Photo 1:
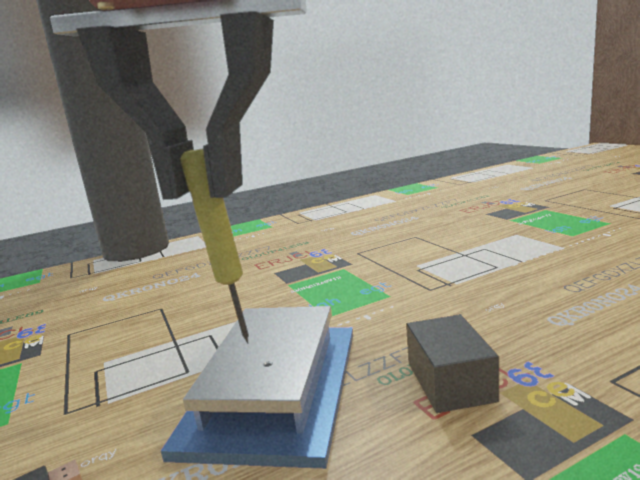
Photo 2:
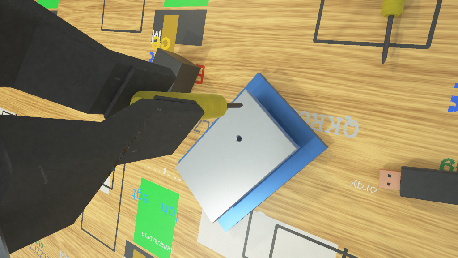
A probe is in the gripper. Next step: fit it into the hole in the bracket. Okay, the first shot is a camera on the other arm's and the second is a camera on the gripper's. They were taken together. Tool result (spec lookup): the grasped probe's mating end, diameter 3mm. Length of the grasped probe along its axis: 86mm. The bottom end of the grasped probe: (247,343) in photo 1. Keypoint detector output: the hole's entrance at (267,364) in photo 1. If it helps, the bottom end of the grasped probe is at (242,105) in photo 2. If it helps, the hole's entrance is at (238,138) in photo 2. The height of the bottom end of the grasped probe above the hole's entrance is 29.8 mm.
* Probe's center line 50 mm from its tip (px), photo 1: (218,236)
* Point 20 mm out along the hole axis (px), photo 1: (262,329)
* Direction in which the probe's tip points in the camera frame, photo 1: [0.20, 0.94, 0.29]
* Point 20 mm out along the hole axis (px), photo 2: (224,140)
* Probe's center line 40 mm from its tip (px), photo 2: (209,106)
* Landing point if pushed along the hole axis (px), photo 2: (262,107)
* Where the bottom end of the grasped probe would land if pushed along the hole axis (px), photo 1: (258,401)
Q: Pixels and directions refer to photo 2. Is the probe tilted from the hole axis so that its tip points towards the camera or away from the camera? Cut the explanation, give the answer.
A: Away
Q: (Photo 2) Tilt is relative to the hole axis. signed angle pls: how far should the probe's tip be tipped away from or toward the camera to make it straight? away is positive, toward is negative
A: -4°
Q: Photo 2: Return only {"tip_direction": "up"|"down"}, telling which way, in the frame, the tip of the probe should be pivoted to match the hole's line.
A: {"tip_direction": "down"}
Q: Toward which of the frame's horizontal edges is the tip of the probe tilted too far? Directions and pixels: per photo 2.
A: Toward the top edge
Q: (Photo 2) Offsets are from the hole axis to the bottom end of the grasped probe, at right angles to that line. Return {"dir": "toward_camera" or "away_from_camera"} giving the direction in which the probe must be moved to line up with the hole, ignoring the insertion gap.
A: {"dir": "away_from_camera"}
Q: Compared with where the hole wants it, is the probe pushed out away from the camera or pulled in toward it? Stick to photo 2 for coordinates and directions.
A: Pulled in
